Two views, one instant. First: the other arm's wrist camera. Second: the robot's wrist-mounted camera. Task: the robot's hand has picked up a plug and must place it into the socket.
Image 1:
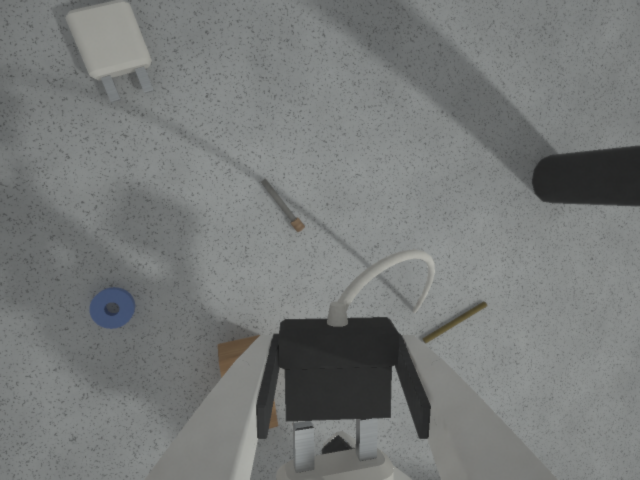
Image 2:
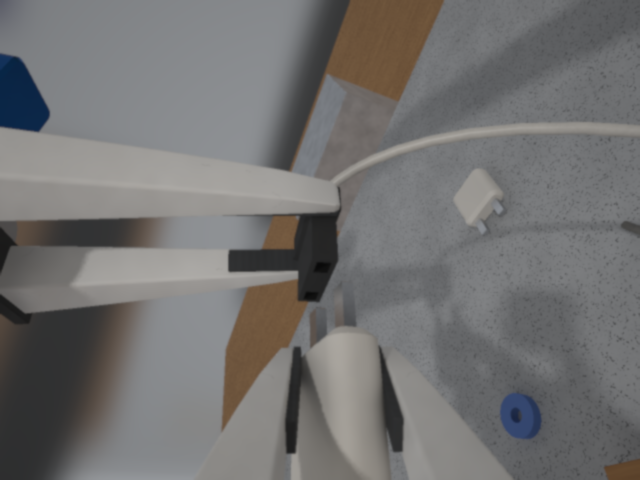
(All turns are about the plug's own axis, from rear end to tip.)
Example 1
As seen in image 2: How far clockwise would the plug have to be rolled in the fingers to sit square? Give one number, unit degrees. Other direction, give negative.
-22
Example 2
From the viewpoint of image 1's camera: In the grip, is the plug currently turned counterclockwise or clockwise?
counterclockwise
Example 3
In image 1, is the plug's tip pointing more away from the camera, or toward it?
toward
